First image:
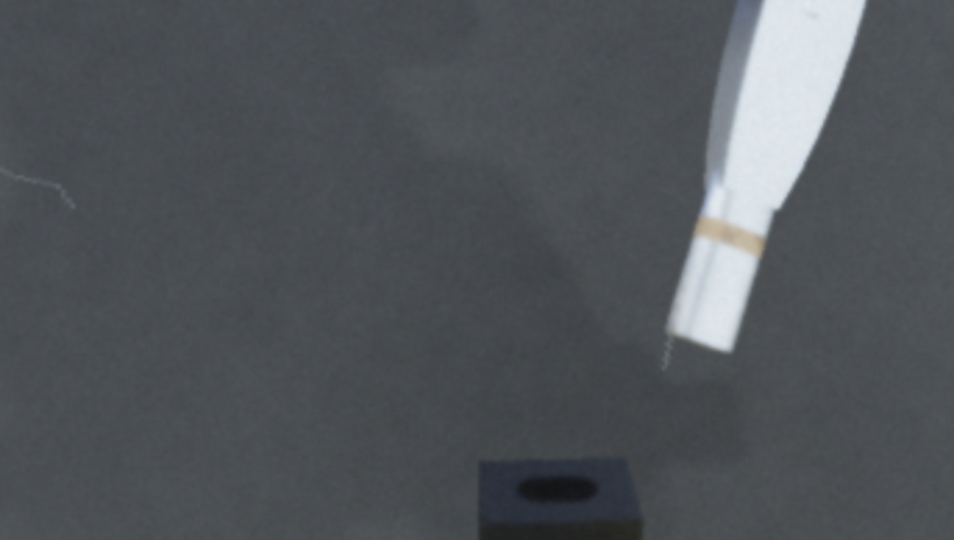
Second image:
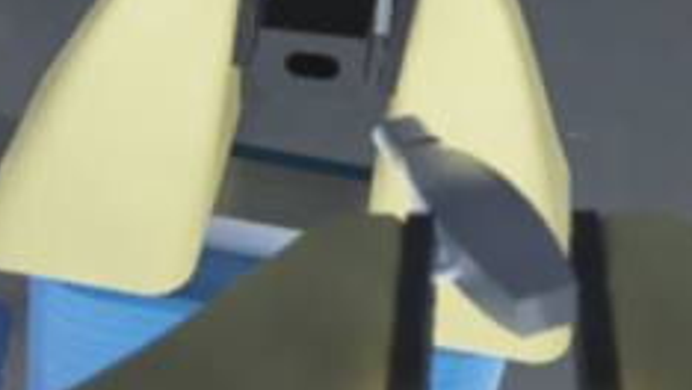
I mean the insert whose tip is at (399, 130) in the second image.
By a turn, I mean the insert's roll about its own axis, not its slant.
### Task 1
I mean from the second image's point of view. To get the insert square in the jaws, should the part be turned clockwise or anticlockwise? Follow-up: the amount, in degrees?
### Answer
7.8° clockwise
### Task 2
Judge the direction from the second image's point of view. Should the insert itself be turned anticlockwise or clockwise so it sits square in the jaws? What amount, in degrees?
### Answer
7.8° clockwise
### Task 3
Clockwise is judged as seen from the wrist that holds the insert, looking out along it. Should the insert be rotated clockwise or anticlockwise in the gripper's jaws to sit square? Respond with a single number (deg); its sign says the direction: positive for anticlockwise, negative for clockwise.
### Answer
-7.8
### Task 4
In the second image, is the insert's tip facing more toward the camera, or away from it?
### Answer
away
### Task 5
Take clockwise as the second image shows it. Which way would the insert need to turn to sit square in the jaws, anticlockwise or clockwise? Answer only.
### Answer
clockwise
